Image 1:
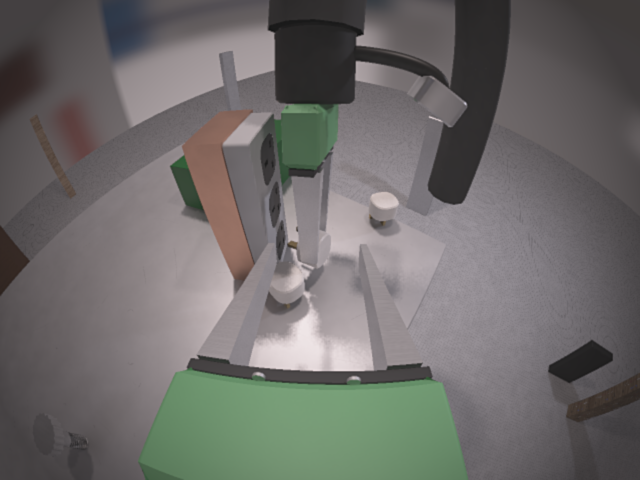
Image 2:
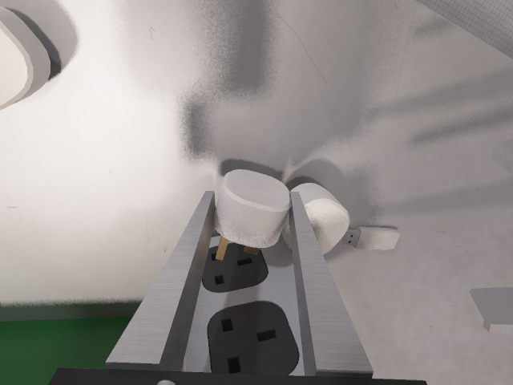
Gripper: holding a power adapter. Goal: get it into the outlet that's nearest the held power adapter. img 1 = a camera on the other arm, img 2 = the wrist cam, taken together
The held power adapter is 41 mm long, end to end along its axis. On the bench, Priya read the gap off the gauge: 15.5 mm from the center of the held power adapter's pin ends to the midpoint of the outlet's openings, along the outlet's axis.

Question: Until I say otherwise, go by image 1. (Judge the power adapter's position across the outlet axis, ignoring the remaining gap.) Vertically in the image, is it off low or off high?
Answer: High
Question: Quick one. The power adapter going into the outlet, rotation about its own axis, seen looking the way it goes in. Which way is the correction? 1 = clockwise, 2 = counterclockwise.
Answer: 2
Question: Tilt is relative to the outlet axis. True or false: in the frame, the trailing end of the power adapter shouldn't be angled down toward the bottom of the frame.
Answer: True
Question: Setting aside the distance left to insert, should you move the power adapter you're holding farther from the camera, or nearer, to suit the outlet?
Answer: Farther
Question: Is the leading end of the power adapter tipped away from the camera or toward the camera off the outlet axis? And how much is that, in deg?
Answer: 17.4° away
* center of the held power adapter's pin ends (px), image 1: [292, 240]
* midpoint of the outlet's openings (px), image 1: [280, 240]
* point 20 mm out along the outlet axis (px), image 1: [297, 241]
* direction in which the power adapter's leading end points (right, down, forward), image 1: [-0.87, -0.30, 0.38]
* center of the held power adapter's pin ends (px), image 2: [237, 248]
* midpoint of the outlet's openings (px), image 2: [232, 264]
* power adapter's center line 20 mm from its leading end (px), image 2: [247, 220]
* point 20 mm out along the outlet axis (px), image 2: [228, 237]
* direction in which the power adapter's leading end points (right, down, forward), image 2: [-0.27, 0.86, 0.44]
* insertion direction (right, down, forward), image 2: [0.10, 0.89, 0.45]
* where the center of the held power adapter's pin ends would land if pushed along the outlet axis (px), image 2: [240, 270]
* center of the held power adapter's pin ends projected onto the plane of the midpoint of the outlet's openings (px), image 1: [279, 238]
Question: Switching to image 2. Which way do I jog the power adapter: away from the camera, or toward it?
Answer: away
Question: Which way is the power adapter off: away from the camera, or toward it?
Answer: toward
